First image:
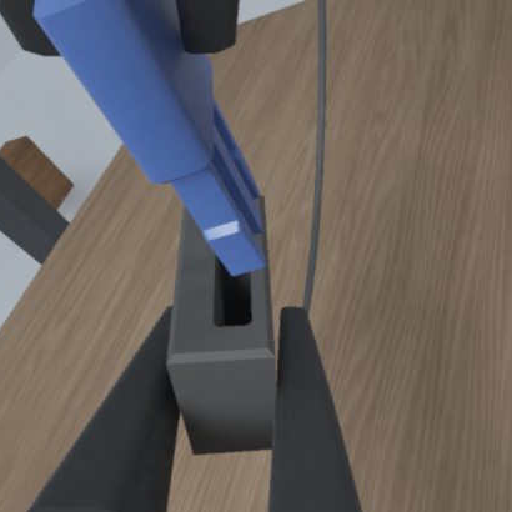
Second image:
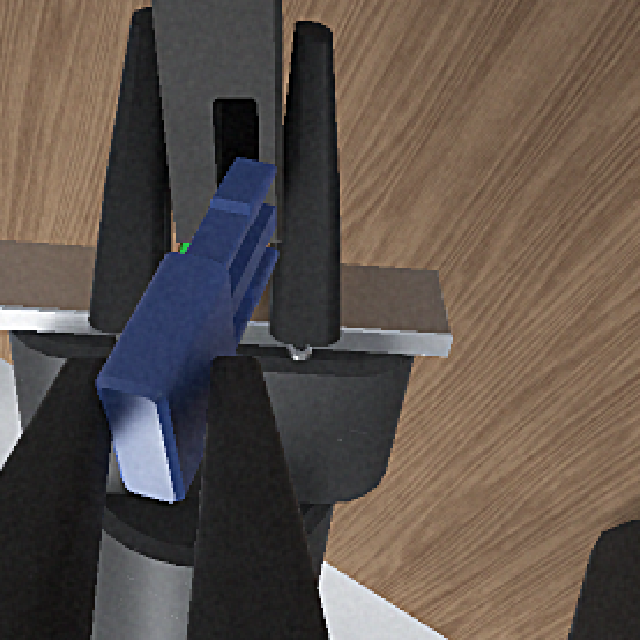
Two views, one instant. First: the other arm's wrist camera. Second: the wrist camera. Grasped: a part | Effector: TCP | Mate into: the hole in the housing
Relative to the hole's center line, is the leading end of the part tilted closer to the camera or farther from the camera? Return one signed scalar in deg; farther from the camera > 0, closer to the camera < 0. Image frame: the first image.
5
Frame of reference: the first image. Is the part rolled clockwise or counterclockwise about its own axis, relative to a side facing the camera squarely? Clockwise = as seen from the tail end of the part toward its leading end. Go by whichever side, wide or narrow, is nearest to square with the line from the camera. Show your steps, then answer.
Across its leading end, its midline runs from (230, 235) to (262, 225)
Square to the camera, that would run from (231, 239) to (261, 222)
So it's rolled about 18° clockwise
=> clockwise
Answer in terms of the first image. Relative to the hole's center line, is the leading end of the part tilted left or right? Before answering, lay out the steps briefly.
Leading end at (246, 230)
30 mm back along its center line: (157, 73)
If it were straight, that would be at (232, 48)
The difference has a component of 76.3 px left
At about 7.94 px/mm, that's 76.3 / 7.94 = 9.6 mm
Its tail end leans asin(9.6 / 30) = 19° that way, so its leading end points right
=> right
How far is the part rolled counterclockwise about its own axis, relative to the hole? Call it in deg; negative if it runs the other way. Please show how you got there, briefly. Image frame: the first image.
Across its leading end, its midline runs from (230, 235) to (262, 225)
Matched to the hole, that would run from (230, 235) to (262, 225)
So it's rolled about 0°
=> 0
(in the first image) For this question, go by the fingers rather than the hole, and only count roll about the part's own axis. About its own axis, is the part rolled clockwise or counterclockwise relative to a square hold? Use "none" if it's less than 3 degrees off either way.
none
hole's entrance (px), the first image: (232, 283)
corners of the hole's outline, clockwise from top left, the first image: (215, 246), (249, 245), (252, 325), (212, 327)
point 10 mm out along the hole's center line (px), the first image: (228, 242)
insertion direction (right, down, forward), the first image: [-0.02, 0.67, 0.74]
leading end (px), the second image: (257, 210)
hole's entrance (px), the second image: (237, 159)
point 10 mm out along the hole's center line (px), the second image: (235, 196)
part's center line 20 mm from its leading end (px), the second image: (211, 304)
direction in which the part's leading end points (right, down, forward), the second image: [0.30, -0.75, 0.59]
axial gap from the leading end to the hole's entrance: 12.9 mm
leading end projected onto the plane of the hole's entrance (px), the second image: (258, 161)
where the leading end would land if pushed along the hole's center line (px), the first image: (250, 283)
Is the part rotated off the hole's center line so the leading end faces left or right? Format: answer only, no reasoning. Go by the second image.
right
